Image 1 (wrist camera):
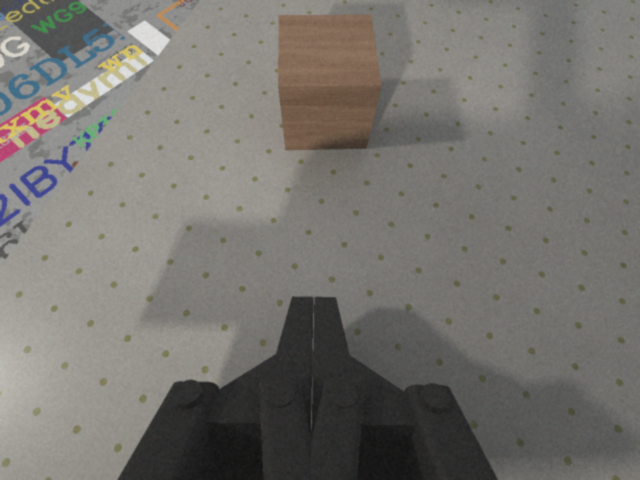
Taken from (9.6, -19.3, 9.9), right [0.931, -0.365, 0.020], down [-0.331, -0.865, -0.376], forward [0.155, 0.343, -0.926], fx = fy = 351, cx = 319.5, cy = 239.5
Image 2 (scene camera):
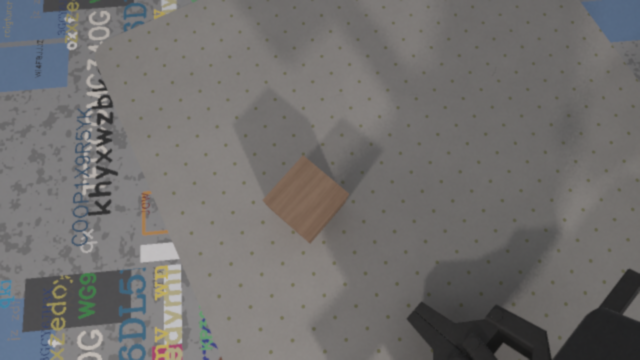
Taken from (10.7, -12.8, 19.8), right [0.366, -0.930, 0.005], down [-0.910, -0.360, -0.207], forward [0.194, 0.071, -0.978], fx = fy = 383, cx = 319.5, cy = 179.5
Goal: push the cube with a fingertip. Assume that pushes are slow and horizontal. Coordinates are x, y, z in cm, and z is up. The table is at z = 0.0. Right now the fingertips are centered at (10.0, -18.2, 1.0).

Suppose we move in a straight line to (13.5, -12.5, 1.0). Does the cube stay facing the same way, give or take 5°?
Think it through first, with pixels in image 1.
The push goes from (313, 329) to (349, 120).
In image 1, it goes mostly up.
The center of mass is at (325, 86). Projected to the push's height, it's at (325, 96).
The push's line passes right of the center of mass.
Pushing up, right of the center of mass, turns it counterclockwise.
Answer: No.
